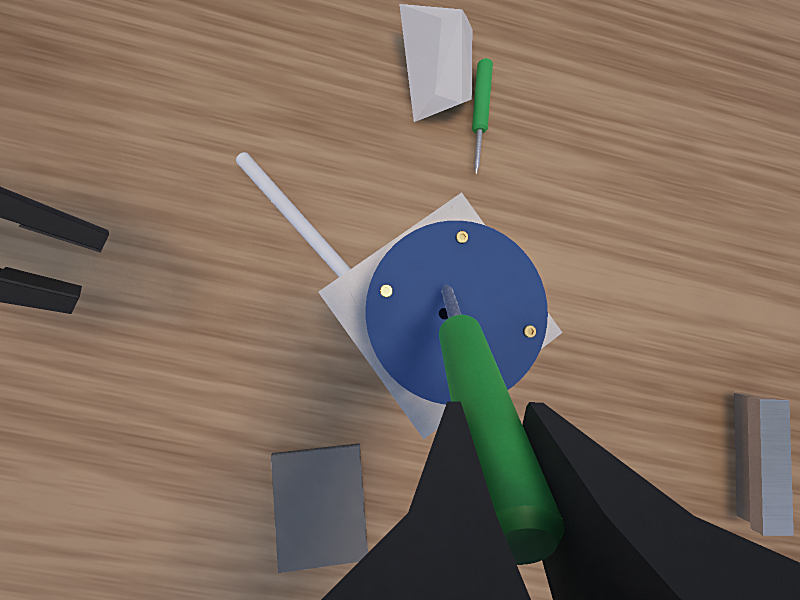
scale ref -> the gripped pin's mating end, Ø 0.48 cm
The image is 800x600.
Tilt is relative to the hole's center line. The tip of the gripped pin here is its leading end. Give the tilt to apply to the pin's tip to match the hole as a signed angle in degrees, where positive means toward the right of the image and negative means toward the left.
-4°
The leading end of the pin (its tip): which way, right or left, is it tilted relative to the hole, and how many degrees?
Right, 4°
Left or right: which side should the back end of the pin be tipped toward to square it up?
Right
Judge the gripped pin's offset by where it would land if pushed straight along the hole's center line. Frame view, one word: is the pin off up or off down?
up
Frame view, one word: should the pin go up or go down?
down
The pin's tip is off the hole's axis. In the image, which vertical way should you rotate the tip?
Down
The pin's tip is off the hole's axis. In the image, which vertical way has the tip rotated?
Up
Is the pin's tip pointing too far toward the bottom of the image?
No
